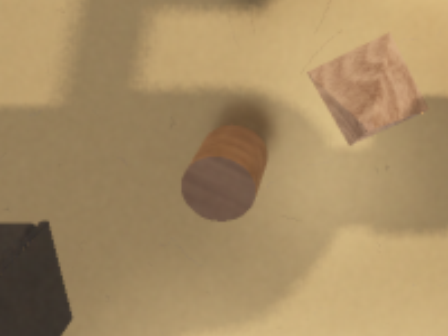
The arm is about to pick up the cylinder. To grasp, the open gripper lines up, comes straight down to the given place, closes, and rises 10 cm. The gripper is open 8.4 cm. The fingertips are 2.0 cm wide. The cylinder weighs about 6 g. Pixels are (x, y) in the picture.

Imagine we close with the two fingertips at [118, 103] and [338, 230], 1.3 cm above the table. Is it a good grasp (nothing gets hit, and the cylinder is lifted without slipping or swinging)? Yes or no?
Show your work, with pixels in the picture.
Way in: clear.
The fingers overlap it by 1.0 cm from their tips.
Width at the pads: 2.2 cm
Once gripped, the pads press on it head-on.
Weight: about 6 g
Center of mass: [227, 171], 0.3 cm horizontally from the middle of where it's gripped
The pads can hold that.
Answer: Yes
